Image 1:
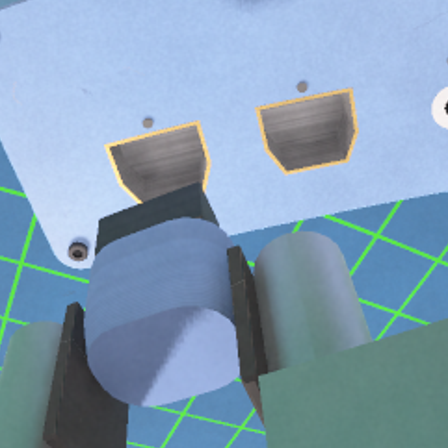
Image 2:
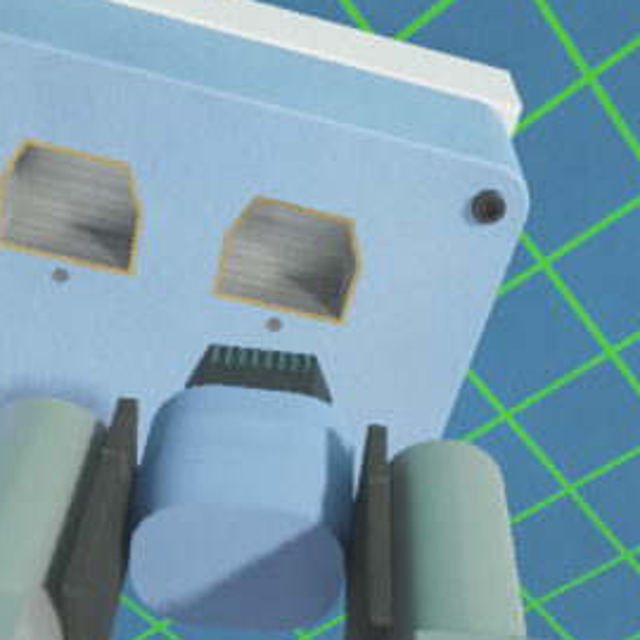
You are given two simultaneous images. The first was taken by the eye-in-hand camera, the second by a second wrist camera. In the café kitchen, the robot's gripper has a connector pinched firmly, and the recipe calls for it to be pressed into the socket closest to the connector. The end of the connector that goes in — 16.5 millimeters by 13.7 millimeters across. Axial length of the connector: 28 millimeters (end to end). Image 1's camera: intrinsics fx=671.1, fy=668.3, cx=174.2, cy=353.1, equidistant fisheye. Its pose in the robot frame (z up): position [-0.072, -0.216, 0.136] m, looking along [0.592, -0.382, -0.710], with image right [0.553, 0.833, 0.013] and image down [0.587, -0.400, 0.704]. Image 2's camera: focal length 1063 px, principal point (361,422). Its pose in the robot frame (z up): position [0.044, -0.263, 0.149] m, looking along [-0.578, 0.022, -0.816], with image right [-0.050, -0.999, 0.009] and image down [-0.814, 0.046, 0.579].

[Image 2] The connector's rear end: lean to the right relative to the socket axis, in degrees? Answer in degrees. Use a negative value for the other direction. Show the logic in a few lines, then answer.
Tip at (258,399)
20 mm back along its center line: (244,515)
If it were straight, that would be at (244,515)
The difference has a component of 0.0 px to the right
At about 10.32 px/mm, that's 0.0 / 10.32 = 0.0 mm
Its rear end leans asin(0.0 / 20) = 0° that way
So: 0
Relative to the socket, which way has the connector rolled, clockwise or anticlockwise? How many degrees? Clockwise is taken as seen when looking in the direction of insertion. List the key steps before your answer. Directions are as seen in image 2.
Across its tip, its midline runs from (185,392) to (331,407)
Matched to the socket, that would run from (186,384) to (329,415)
So it's rolled about 8° anticlockwise
So: Anticlockwise, 8°
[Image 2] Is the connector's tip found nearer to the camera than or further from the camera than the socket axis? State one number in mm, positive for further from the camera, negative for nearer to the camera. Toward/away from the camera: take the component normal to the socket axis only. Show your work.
Image 2: tip at (258,399), socket at (291,260)
Image 1: tip at (166,233), socket at (162,167)
Let g be the gap along the axis, d the offset away from image 2's camera, and s the offset to the right in image 2
s ≈ -2.1 mm
In image 2 it looks 15.8 mm out along the axis: 0.45 g + 0.89 d + 0.01 s = 15.8
In image 1 it looks 10.4 mm out along the axis: 0.48 g - 0.81 d + 0.35 s = 10.4
Solving: g = 28.7 mm, d = 3.3 mm
So: +3.3
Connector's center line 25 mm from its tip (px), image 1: (167,344)
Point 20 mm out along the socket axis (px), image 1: (162,223)
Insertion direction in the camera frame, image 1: [-0.01, -0.70, 0.71]
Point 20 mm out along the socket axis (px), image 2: (283,337)
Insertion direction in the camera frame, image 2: [-0.01, -0.58, 0.82]
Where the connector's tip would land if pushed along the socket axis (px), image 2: (273,280)
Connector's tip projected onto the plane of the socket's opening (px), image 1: (166,149)
